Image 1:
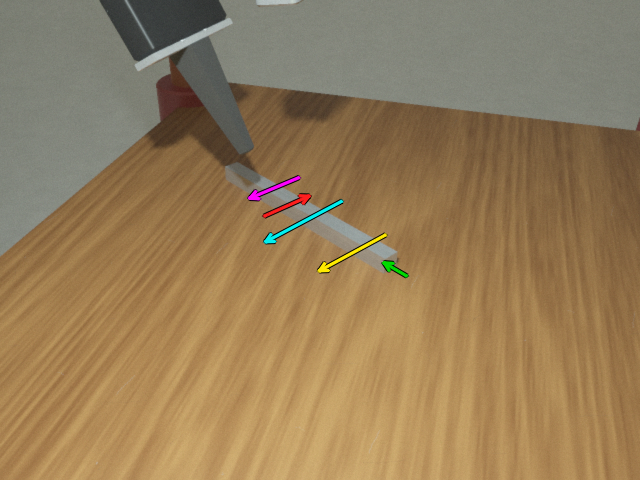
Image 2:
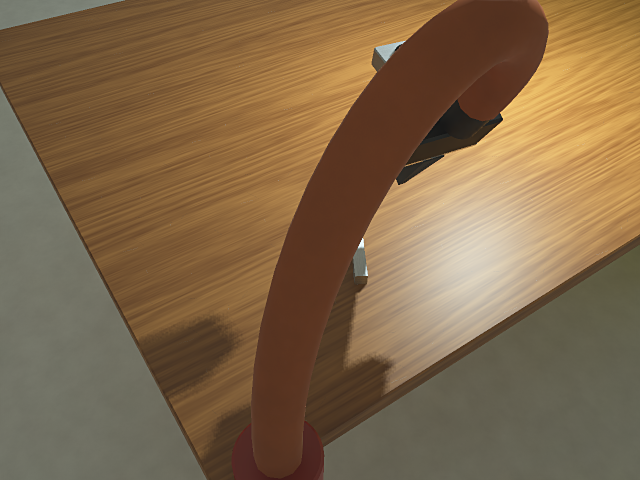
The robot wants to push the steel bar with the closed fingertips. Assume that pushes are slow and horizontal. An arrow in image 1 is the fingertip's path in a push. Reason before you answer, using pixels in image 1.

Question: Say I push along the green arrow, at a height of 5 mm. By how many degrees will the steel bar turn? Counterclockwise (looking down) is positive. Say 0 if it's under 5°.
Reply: Center of mass: [302, 211]
Path: [406, 275] to [384, 262]
Looking along the push, its line passes 1 mm left of the center of mass.
That leaves almost no lever to turn it.
Answer: 0
